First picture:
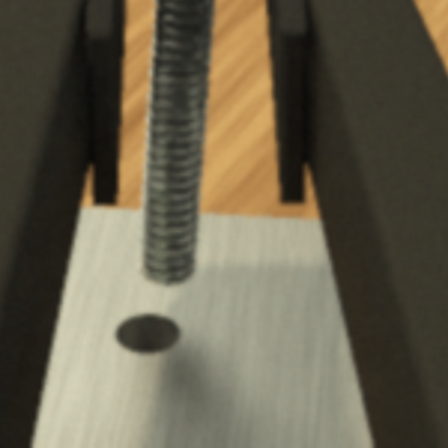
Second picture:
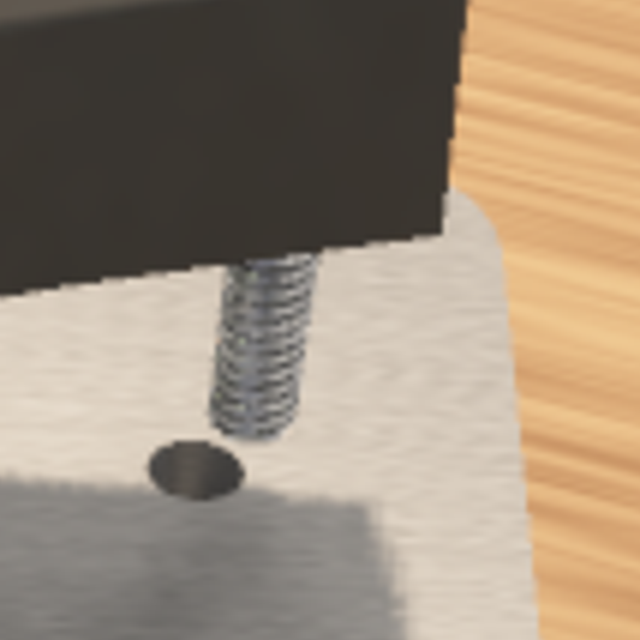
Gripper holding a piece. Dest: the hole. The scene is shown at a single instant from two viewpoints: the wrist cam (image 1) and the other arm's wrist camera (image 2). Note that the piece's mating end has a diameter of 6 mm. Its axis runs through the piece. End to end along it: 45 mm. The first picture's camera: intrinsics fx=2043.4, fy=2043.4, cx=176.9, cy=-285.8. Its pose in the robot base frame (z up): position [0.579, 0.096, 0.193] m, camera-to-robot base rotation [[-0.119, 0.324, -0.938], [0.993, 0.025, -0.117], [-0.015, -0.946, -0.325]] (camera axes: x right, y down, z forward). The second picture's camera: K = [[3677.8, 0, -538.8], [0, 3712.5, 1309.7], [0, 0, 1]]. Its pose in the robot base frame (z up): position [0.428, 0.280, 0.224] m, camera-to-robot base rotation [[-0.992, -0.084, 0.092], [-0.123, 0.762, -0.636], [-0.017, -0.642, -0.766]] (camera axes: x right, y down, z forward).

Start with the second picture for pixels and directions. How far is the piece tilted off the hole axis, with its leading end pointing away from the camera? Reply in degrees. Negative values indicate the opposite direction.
4.8

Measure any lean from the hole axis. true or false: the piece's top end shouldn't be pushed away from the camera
false

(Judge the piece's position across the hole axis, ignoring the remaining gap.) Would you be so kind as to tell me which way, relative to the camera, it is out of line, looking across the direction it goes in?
Toward the camera

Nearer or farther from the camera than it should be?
nearer

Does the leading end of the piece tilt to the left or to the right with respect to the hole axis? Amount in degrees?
1.8 deg right
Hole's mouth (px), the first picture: x=147, y=333
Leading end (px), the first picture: x=166, y=269
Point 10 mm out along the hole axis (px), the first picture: x=145, y=247
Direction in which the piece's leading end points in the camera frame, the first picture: [-0.06, 0.93, 0.37]
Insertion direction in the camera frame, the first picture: [0.02, 0.95, 0.33]
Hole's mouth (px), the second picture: x=195, y=470
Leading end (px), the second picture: x=251, y=417
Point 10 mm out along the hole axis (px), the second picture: x=216, y=345
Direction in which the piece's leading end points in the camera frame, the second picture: [0.07, 0.58, 0.81]
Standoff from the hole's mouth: 5.7 mm
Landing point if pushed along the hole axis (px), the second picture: x=238, y=487
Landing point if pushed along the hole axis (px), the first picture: x=167, y=317
